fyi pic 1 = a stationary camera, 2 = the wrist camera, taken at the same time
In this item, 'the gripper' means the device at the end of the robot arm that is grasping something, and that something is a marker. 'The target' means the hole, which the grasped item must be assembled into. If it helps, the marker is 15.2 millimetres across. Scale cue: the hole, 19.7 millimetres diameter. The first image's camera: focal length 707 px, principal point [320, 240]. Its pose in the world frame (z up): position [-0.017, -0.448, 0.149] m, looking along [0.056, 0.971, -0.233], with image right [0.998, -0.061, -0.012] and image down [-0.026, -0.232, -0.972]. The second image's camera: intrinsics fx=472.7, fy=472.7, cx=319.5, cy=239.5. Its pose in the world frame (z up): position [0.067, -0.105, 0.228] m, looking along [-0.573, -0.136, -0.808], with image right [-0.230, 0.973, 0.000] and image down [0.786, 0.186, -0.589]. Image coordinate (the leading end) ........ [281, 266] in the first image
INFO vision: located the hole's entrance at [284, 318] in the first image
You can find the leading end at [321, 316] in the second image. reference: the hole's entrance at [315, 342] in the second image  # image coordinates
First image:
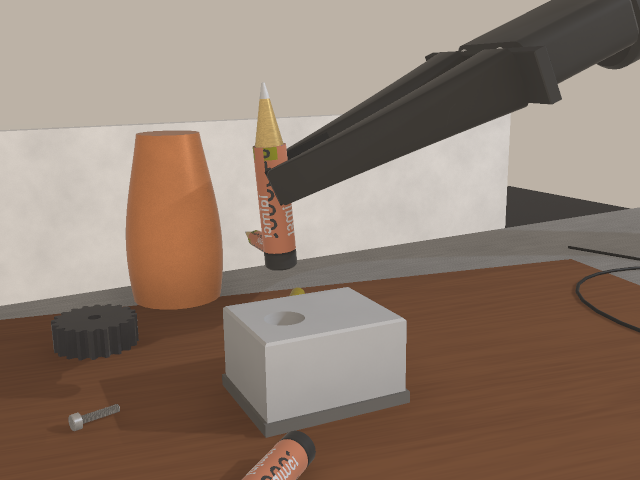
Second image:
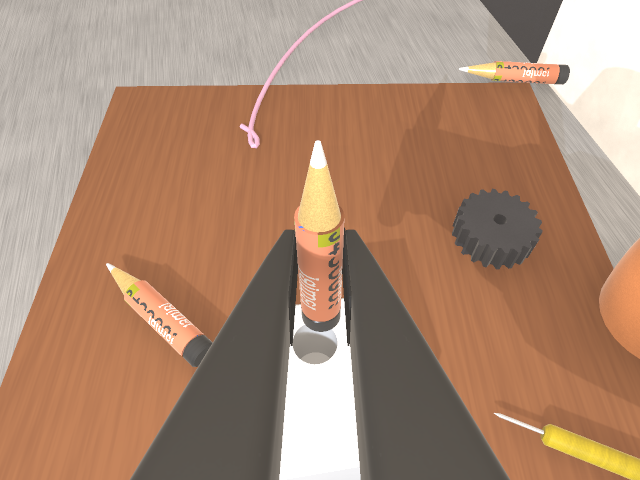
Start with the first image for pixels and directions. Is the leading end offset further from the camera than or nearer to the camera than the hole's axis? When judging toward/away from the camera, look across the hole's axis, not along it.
Further
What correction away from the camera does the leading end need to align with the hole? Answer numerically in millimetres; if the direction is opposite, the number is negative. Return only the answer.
-2.5
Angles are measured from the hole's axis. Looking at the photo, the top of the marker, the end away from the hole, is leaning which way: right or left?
left
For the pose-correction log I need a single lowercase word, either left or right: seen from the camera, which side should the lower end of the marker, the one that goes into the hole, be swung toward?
left
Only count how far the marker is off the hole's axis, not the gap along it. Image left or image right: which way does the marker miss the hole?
Image left
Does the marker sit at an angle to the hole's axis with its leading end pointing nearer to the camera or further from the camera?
Further
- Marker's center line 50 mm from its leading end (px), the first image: [270, 161]
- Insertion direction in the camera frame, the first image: [0.01, 0.97, 0.23]
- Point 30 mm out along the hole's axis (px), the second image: [314, 310]
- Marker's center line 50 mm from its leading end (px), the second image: [319, 232]
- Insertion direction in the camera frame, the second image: [0.00, 0.59, 0.81]
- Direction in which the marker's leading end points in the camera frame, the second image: [0.01, 0.65, 0.76]
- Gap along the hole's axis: 25.2 mm
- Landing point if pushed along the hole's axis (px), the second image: [321, 342]
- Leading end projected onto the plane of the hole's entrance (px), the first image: [282, 316]
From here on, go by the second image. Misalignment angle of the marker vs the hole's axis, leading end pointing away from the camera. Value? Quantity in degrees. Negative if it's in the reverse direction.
-4.4
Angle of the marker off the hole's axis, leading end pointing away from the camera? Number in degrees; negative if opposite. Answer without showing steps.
-4.4
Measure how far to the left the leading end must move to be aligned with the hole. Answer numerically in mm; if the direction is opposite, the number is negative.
2.6
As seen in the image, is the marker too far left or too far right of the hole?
Too far right
